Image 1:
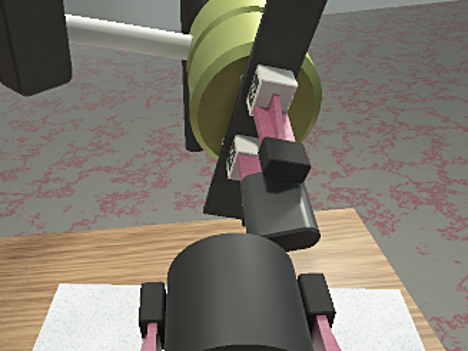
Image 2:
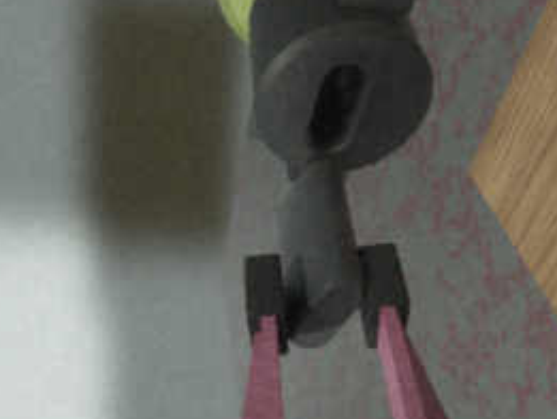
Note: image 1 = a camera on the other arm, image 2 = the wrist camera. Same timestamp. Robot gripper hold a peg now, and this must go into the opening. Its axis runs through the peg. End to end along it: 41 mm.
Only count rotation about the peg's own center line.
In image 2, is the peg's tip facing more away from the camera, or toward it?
Away
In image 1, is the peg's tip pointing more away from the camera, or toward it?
Toward
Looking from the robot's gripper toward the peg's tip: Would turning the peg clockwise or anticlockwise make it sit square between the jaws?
Anticlockwise
